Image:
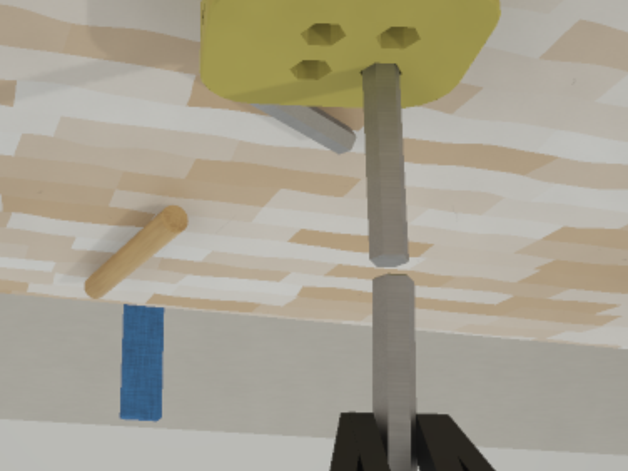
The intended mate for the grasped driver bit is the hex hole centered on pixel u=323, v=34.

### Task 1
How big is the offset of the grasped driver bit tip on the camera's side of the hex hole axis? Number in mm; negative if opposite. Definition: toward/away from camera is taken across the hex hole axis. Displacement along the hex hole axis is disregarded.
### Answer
-5.6

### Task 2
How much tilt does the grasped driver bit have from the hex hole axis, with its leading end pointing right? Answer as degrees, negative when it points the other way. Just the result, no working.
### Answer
2

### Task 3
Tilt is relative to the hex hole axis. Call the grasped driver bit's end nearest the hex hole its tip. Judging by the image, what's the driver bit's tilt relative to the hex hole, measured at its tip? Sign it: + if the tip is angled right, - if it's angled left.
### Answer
2°

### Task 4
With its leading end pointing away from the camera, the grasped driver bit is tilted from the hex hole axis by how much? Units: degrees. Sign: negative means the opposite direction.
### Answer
-1

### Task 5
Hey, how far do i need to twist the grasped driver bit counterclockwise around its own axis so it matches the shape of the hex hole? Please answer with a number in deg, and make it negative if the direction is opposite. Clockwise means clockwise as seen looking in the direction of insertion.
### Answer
-2

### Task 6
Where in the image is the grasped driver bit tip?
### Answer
[393, 278]

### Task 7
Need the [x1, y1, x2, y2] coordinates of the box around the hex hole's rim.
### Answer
[301, 23, 345, 45]

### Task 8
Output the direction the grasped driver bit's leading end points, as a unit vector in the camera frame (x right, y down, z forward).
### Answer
[0.05, -0.97, 0.25]

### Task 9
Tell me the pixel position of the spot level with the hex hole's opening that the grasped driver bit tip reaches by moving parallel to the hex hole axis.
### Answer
[382, 49]

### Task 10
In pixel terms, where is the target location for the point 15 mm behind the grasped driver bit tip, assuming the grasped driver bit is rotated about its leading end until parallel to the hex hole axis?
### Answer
[398, 382]
